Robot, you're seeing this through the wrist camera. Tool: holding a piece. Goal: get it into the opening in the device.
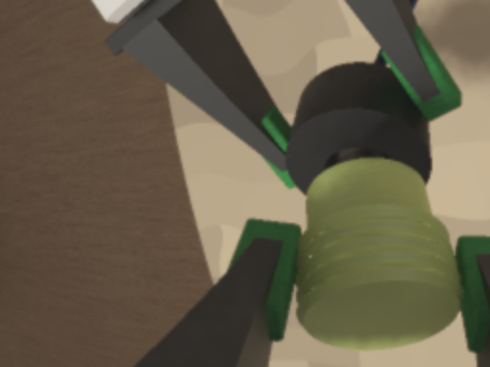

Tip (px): [363, 172]
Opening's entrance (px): [356, 172]
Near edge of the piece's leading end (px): [365, 148]
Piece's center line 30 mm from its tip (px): [378, 289]
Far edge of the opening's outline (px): [354, 193]
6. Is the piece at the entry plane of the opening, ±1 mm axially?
No
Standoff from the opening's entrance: 15.5 mm
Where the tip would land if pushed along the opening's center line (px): [366, 128]
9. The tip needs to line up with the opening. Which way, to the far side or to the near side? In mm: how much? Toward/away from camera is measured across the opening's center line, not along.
Far side, 15.3 mm
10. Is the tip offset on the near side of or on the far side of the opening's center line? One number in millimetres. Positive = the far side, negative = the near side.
-15.3
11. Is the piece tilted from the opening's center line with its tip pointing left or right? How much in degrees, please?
Left, 8.0 degrees
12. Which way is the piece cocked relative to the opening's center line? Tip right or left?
Left
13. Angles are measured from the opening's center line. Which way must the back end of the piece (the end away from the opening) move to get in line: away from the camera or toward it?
Toward it
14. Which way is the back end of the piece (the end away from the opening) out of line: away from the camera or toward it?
Away from the camera
